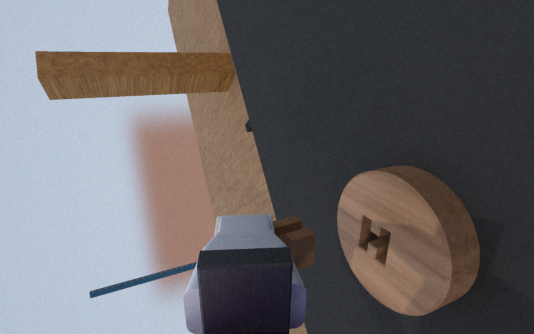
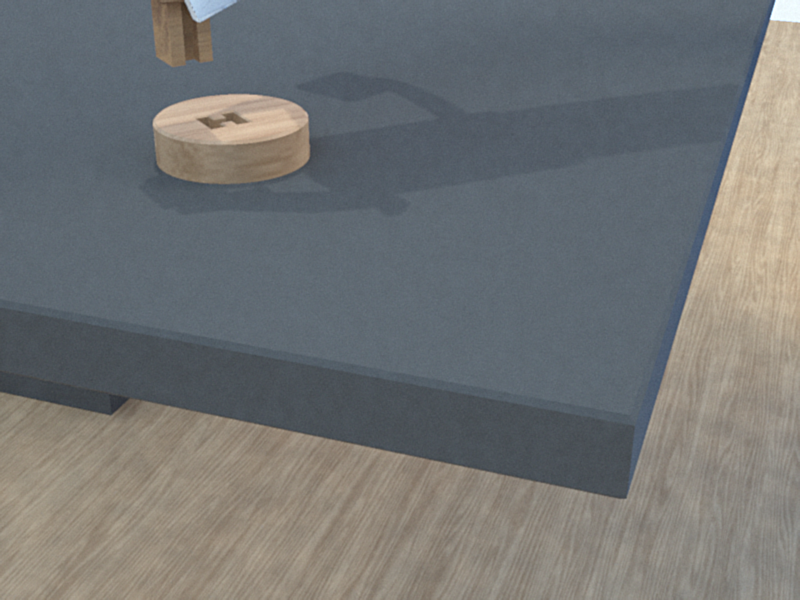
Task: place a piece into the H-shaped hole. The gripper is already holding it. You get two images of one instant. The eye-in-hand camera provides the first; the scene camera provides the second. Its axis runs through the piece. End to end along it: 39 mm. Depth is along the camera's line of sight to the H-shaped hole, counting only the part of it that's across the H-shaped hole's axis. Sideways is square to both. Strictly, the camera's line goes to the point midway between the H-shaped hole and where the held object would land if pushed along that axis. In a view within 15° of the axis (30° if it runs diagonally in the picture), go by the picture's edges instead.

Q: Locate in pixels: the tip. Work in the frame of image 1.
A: (304,239)
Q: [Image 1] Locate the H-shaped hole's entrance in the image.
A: (372,239)
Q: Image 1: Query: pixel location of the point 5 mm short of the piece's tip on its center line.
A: (296,241)
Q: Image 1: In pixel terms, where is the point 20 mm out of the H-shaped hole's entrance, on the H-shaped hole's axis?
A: (340,250)
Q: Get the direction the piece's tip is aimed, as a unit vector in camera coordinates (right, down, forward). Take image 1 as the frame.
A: [0.90, -0.16, 0.40]
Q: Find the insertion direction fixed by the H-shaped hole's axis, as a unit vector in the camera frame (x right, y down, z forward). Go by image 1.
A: [0.90, -0.15, 0.41]
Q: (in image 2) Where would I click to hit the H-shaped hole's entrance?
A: (222,119)
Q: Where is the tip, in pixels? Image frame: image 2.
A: (184,58)
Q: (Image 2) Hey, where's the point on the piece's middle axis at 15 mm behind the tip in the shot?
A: (181,23)
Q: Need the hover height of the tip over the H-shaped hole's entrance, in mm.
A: 30
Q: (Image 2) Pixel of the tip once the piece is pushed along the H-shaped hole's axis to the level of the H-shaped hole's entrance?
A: (190,126)
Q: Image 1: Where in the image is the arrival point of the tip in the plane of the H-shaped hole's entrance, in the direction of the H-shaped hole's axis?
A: (351,225)
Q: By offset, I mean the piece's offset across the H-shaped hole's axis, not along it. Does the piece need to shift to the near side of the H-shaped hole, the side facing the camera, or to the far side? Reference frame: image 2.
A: far
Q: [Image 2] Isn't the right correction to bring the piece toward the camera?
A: No
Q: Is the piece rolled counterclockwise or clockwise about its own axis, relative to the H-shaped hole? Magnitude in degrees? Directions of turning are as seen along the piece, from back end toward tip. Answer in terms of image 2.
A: 0°
